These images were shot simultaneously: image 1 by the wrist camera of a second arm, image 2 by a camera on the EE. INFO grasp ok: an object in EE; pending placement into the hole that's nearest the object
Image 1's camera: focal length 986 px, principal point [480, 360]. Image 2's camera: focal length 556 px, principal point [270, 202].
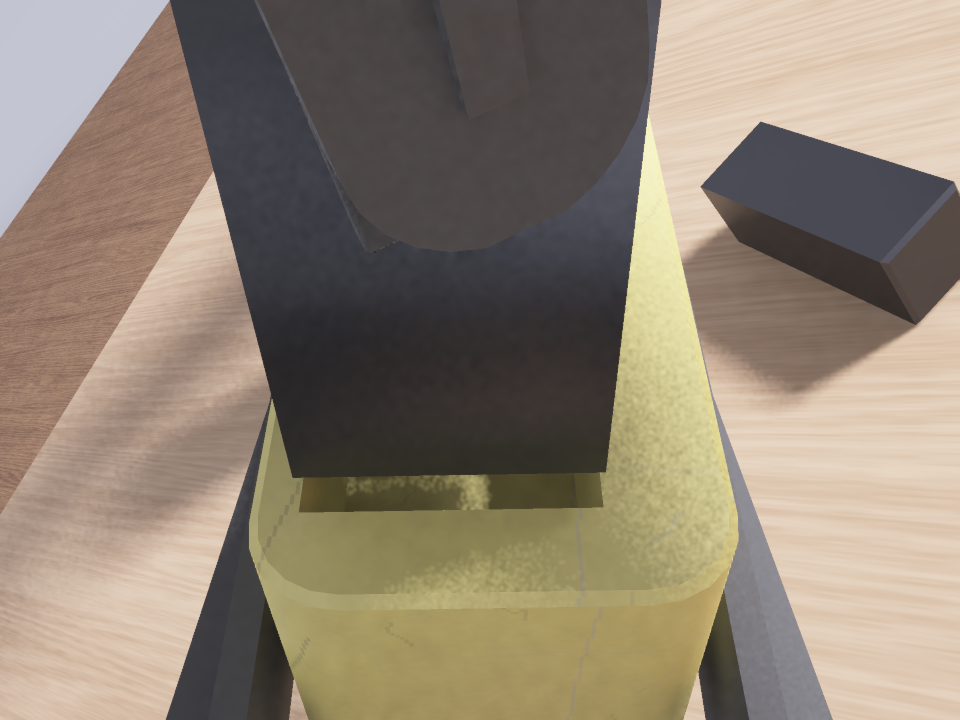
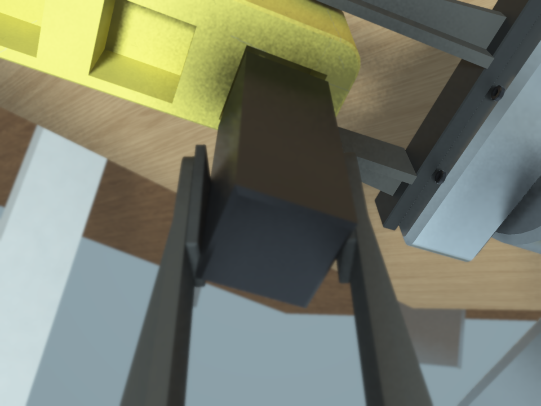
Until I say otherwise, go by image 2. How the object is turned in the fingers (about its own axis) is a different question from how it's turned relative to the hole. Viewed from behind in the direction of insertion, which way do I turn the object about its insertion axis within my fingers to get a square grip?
Anticlockwise
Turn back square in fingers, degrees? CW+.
-23°
